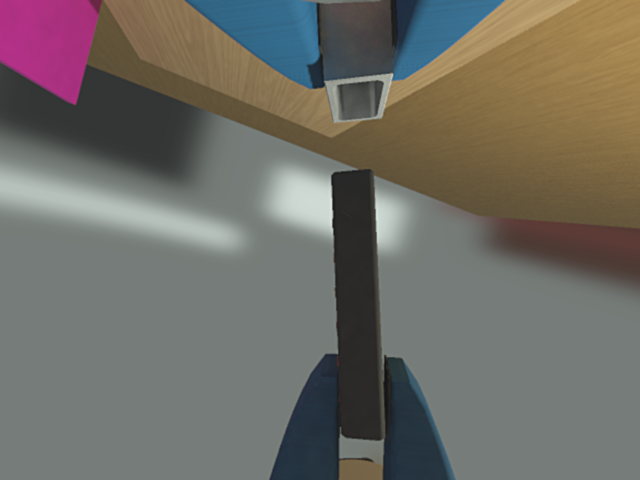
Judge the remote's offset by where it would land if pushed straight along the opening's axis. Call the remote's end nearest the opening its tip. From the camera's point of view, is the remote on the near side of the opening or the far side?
The far side.

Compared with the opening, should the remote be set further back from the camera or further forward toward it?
Further forward

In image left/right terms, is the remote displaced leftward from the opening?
Yes

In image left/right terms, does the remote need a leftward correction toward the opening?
No

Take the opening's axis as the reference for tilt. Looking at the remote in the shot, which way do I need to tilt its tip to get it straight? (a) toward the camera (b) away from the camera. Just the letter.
a

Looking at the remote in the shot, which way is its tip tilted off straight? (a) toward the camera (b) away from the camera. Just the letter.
b
